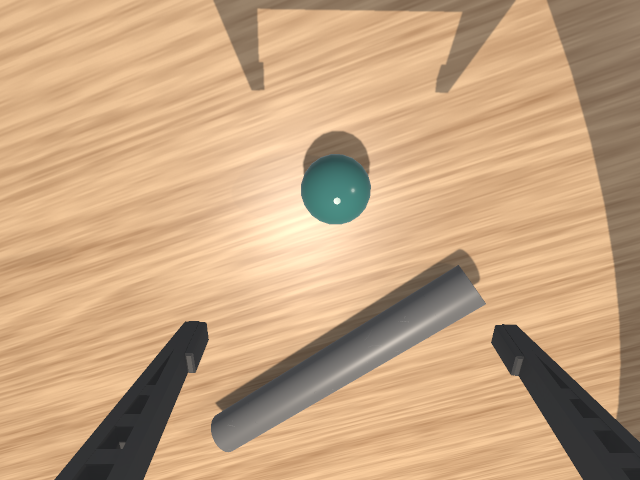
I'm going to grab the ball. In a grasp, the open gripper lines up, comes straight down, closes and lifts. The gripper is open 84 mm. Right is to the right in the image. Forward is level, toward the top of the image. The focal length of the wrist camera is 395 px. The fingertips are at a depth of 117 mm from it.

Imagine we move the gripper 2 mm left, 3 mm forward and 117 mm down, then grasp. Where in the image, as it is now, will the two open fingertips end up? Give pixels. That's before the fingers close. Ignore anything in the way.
[257, 197] and [406, 198]

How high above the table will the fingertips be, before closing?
23 mm

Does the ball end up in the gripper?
Yes
